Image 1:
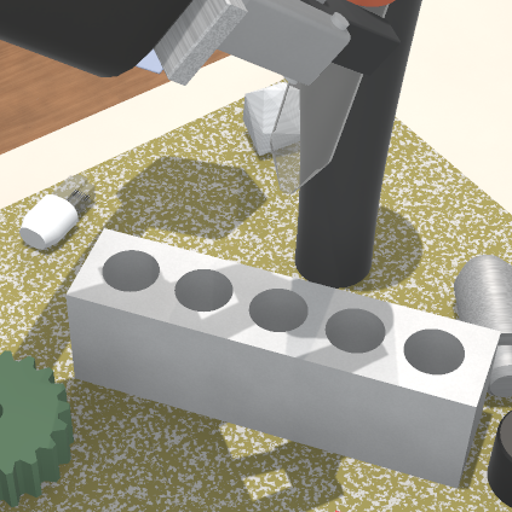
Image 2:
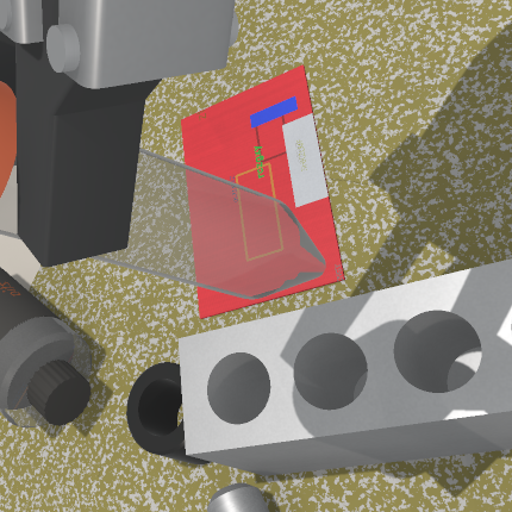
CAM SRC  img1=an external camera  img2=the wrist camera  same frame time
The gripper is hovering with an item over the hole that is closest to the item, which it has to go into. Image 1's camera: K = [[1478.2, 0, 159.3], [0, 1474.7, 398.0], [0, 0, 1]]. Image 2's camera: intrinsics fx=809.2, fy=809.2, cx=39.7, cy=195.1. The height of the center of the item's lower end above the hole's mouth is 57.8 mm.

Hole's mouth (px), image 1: [278, 310]
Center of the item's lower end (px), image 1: [287, 188]
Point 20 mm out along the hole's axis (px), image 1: [280, 268]
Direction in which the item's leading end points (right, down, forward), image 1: [-0.18, 0.60, 0.78]
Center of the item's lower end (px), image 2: [315, 266]
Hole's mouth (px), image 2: [436, 350]
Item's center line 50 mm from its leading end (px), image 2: [117, 203]
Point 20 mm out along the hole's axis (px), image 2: [402, 329]
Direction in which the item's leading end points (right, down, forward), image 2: [0.81, 0.25, 0.54]
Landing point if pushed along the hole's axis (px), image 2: [427, 339]
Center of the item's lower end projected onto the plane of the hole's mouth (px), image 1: [279, 317]

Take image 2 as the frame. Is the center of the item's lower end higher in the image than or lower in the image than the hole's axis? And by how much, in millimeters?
Higher, 3.2 mm

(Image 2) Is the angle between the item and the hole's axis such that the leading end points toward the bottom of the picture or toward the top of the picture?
Up

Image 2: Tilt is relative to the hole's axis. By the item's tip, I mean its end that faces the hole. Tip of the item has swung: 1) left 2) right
2

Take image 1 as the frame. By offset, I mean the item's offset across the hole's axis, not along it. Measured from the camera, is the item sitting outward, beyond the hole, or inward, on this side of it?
Inward
